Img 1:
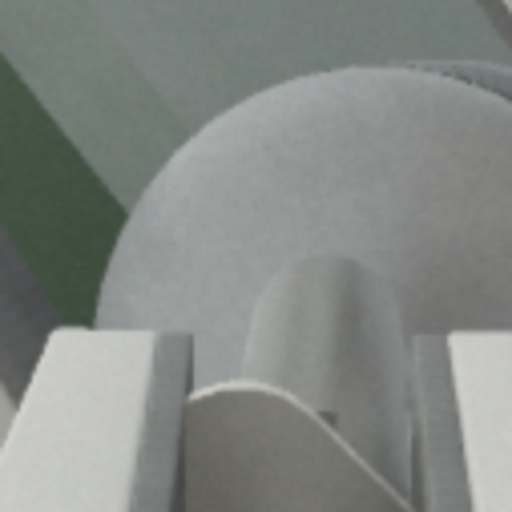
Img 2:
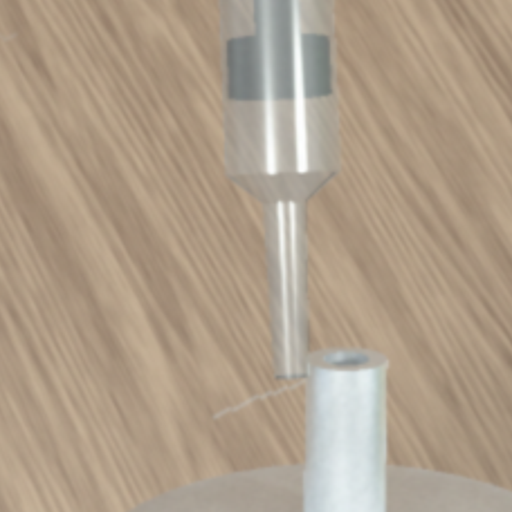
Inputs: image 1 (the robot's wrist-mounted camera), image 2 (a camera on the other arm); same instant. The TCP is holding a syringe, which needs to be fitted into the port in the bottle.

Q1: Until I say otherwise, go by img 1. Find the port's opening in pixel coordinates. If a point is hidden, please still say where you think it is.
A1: [339, 402]
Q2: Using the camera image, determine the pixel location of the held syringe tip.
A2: [330, 275]
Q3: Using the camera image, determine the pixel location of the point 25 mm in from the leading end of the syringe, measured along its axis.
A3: [325, 344]
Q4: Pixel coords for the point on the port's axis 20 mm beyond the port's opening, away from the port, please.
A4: [298, 437]
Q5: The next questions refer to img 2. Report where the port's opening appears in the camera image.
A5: [346, 358]
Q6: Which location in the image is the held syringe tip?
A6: [291, 376]
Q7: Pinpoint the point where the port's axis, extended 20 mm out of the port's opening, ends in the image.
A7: [348, 176]
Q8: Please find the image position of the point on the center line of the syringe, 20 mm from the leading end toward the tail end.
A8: [283, 180]
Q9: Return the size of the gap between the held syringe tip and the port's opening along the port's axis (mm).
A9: 1
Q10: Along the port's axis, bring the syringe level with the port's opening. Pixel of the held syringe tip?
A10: [291, 384]
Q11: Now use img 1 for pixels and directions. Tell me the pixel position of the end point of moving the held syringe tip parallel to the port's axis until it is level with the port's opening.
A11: [331, 274]
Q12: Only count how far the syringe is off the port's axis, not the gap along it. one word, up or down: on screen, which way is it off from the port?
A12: up
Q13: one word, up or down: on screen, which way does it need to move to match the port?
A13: down
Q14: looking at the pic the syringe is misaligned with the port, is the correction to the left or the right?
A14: to the right
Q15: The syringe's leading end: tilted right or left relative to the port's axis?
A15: left
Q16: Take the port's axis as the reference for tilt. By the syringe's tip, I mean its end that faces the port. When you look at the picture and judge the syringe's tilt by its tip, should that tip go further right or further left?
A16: The tip should go further right.
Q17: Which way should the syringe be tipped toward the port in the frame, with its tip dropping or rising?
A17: dropping
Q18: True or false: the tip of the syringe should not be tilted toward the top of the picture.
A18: True
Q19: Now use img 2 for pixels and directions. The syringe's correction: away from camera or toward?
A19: Away from the camera.
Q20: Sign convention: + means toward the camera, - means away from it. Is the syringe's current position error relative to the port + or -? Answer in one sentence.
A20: The error is +.
